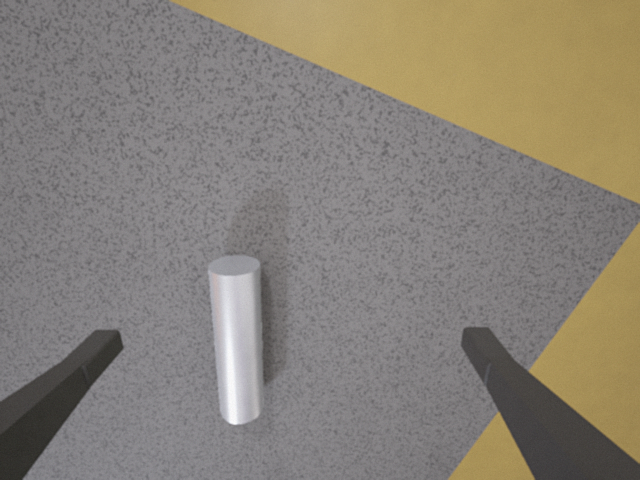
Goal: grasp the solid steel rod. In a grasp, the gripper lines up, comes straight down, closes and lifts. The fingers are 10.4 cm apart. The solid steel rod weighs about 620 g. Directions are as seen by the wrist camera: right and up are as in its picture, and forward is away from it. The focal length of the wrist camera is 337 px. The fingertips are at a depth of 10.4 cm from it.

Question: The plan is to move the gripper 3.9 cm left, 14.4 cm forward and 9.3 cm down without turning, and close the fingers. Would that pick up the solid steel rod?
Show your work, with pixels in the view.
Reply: Open fingertips: (184, 407) and (325, 407)
Their height above the table: 1.0 cm
Way in: clear.
Between the pads: nothing. They close 0.4 cm to the side of it.
Answer: No

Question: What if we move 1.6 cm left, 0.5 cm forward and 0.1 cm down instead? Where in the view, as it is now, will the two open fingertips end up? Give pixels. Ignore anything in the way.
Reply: (82, 338) and (406, 336)

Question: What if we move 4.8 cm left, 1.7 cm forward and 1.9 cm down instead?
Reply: (18, 378) and (306, 377)

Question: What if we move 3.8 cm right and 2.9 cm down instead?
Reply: (245, 432) and (585, 430)
